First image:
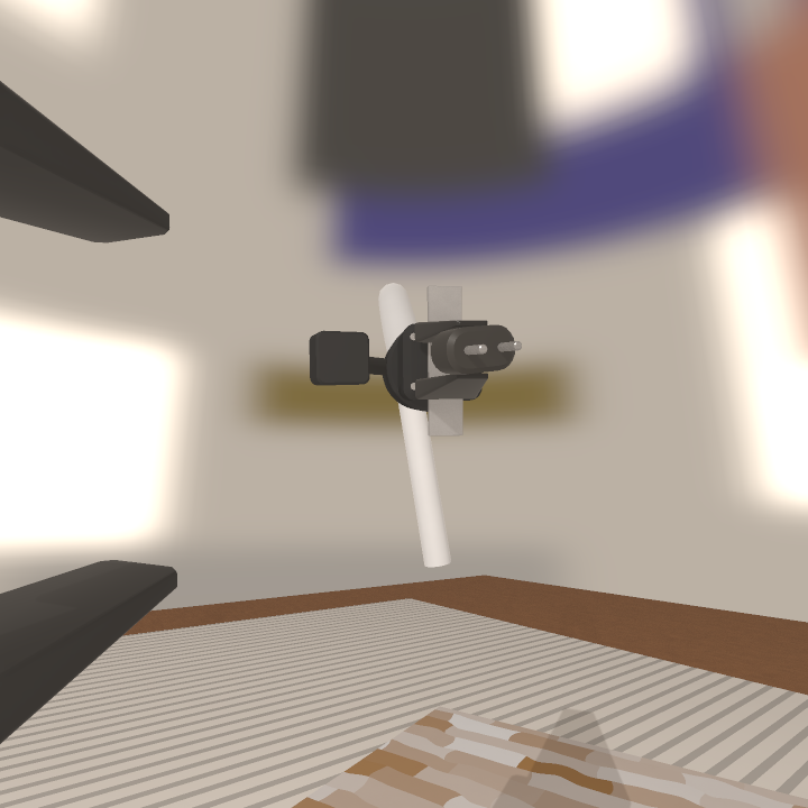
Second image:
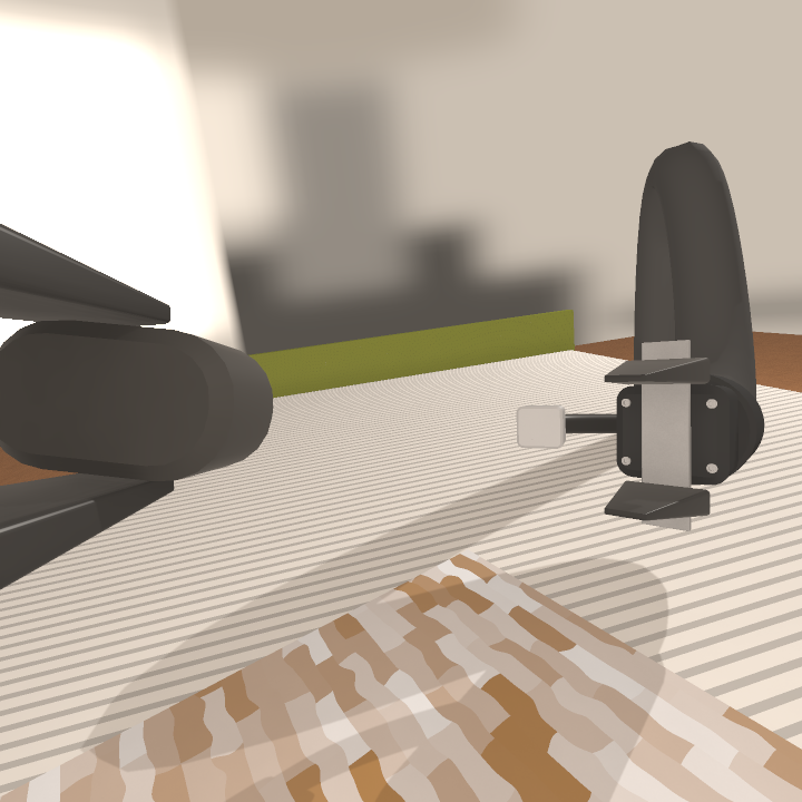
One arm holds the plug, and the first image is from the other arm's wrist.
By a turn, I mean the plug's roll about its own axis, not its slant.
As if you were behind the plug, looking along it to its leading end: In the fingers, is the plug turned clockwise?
Yes

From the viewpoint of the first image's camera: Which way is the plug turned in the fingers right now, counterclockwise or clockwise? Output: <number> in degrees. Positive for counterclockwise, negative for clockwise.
6

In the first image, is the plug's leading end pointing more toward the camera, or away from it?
Toward
